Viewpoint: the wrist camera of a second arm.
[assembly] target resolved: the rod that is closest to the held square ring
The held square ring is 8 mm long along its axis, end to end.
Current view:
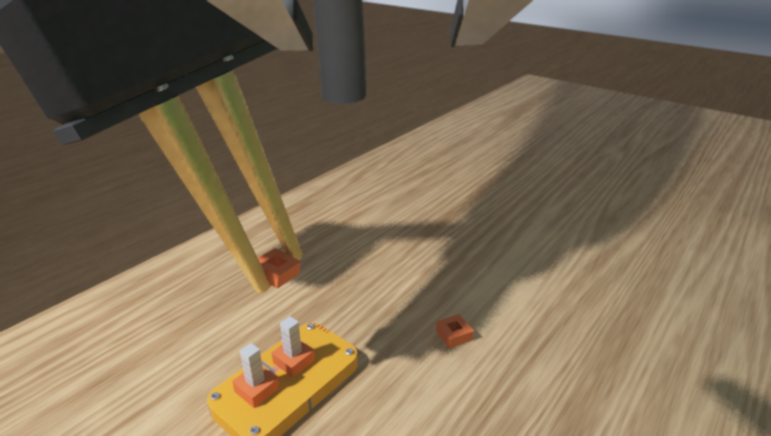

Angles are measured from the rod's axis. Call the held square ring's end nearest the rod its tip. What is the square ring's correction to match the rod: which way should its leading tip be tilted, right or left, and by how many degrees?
Right, 10 degrees
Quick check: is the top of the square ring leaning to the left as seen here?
No.
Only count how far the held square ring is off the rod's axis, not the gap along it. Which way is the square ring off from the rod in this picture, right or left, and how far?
Left, 3.8 mm
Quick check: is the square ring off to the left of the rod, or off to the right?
It's off to the left.
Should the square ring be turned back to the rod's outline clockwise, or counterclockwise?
clockwise
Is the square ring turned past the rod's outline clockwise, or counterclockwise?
counterclockwise
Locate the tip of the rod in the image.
[289, 322]
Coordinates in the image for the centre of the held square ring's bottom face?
[275, 274]
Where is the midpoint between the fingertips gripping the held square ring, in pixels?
[281, 274]
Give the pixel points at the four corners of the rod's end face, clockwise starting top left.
[279, 323], [289, 316], [298, 321], [288, 328]
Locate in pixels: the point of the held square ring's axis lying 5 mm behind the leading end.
[276, 266]
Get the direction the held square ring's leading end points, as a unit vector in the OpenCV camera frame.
[-0.18, 0.86, 0.48]
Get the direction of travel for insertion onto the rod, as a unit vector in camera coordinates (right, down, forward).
[-0.01, 0.86, 0.52]
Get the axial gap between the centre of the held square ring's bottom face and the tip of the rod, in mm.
32.1 mm
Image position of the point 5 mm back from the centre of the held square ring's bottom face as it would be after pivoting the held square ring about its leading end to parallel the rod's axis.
[274, 266]
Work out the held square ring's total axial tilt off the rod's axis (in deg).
10 degrees
